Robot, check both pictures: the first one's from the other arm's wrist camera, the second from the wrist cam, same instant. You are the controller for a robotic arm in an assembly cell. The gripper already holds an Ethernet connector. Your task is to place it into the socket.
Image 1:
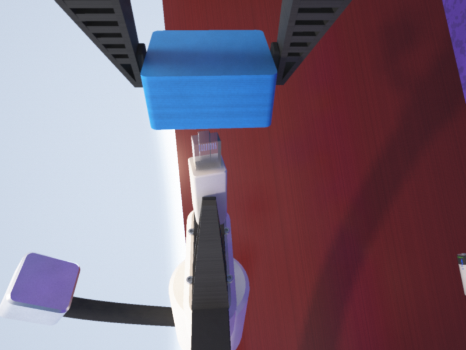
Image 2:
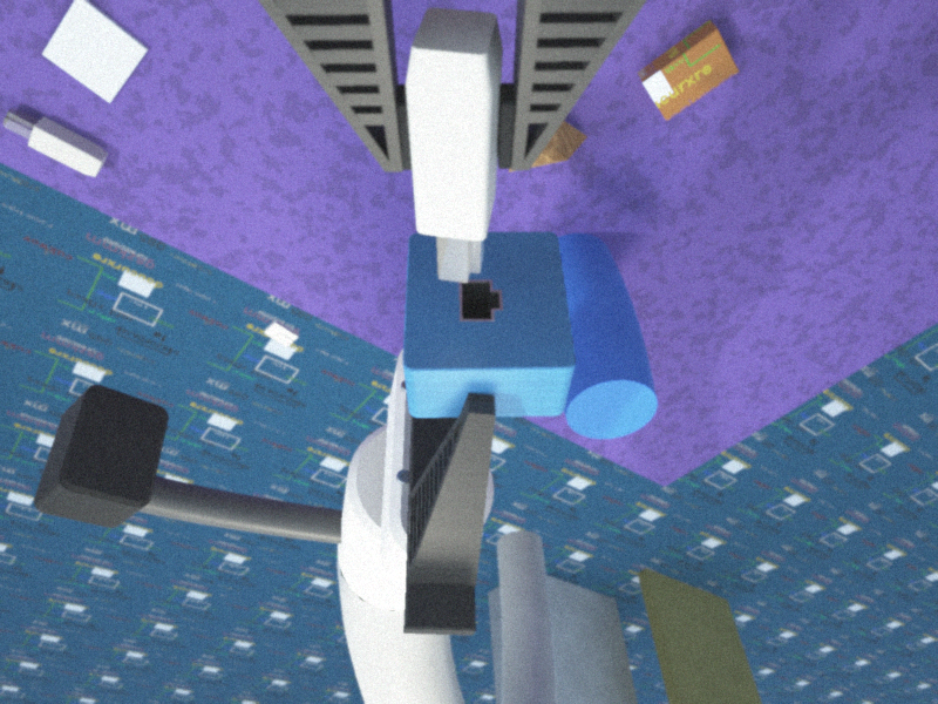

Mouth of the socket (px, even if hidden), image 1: (206, 104)
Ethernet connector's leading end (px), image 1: (205, 138)
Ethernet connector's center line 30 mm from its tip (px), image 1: (208, 187)
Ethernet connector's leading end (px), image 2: (457, 263)
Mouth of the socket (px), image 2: (476, 300)
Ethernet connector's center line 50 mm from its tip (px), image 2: (455, 51)
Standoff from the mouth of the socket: 14 mm
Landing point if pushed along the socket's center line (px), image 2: (457, 302)
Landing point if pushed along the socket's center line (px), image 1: (204, 110)
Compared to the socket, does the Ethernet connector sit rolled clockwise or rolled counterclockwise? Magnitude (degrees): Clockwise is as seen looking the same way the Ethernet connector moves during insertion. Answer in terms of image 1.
Clockwise, 11°
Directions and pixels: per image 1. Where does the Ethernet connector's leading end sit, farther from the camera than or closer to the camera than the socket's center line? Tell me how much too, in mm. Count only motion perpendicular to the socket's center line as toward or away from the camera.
Closer, 5 mm
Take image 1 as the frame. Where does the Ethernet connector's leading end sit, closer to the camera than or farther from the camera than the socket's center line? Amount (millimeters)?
Closer, 5 mm
